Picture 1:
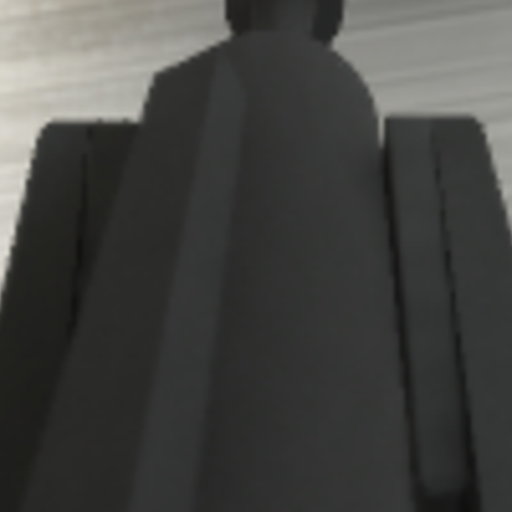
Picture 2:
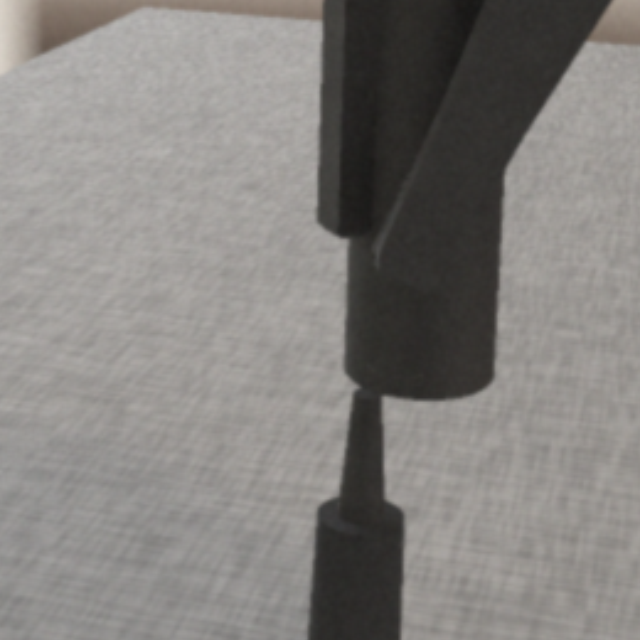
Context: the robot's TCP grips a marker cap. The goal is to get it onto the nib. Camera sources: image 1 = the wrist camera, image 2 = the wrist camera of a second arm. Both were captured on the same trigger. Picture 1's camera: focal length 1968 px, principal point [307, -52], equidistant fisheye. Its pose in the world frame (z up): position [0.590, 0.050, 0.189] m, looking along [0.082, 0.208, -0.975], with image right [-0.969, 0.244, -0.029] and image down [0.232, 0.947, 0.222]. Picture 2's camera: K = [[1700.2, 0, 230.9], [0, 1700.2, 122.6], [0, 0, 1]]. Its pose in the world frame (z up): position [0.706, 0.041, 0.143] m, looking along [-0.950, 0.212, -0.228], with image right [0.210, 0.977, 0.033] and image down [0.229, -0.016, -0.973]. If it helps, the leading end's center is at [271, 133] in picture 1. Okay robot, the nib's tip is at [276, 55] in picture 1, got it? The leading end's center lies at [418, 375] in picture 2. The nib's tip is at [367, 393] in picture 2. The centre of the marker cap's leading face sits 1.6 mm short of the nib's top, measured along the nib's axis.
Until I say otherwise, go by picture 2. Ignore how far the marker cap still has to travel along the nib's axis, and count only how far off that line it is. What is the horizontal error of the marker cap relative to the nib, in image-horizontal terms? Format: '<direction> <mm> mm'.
right 3.4 mm

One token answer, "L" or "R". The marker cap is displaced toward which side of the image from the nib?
R

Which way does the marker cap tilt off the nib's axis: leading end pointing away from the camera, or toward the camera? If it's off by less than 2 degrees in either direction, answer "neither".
neither

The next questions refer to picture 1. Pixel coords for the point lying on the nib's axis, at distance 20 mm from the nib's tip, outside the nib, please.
[253, 198]

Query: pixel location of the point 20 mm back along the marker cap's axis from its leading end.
[258, 288]

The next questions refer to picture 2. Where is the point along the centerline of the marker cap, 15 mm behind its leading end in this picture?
[427, 163]

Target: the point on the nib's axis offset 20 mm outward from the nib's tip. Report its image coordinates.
[383, 111]

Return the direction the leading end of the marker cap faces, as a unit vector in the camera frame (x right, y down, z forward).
[-0.02, 0.98, 0.21]

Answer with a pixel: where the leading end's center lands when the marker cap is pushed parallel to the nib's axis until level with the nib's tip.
[417, 396]

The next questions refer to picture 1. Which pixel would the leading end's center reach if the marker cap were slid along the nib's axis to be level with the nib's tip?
[272, 122]
